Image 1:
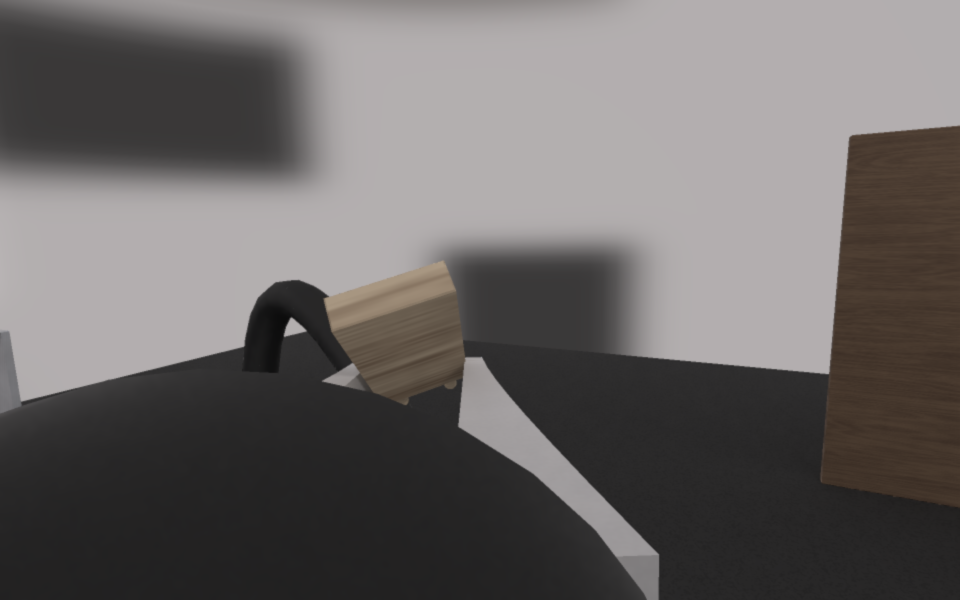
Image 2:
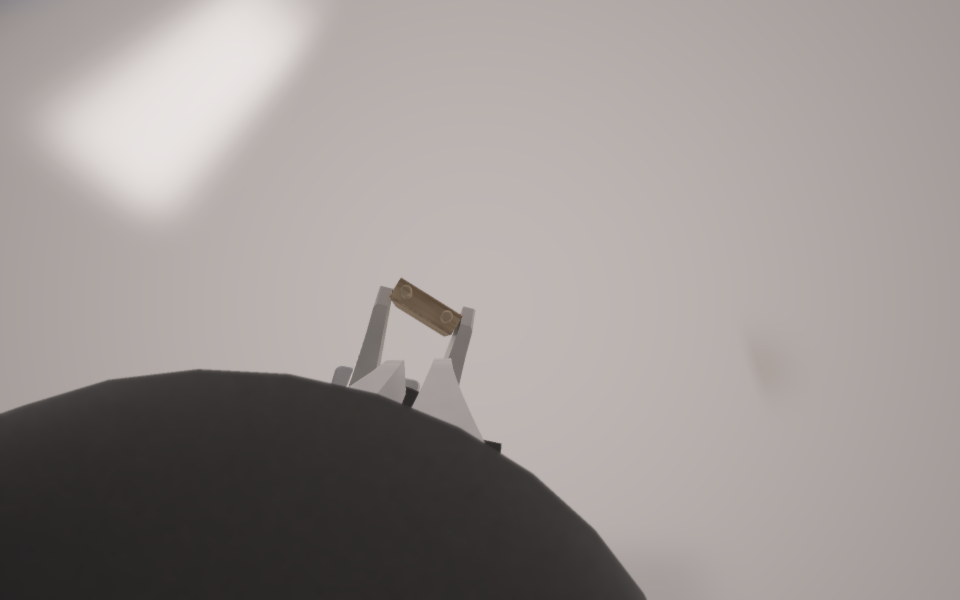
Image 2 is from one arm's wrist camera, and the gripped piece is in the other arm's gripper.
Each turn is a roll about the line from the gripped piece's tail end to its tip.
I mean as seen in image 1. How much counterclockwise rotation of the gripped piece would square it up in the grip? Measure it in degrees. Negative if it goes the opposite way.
-18.2
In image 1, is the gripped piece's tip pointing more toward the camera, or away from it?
Away
